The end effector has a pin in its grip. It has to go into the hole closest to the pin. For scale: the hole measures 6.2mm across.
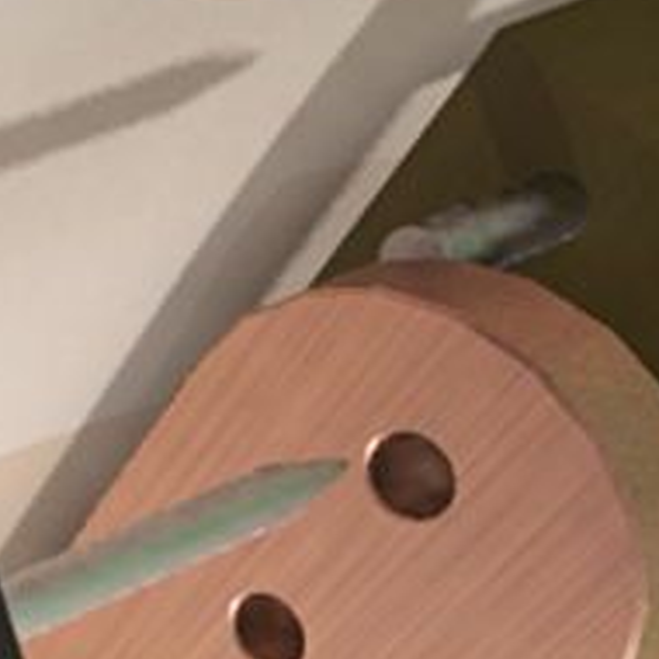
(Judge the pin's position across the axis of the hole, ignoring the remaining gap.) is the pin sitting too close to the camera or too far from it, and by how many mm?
too close to the camera, 6 mm

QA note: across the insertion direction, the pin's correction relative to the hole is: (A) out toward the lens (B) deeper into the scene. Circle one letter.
B

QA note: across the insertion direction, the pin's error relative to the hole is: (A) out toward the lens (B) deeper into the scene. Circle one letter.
A

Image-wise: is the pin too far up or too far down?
Too far up

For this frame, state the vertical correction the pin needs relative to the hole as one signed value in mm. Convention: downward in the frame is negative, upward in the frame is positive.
-2 mm

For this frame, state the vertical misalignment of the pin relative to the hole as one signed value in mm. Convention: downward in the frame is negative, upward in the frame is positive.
+2 mm
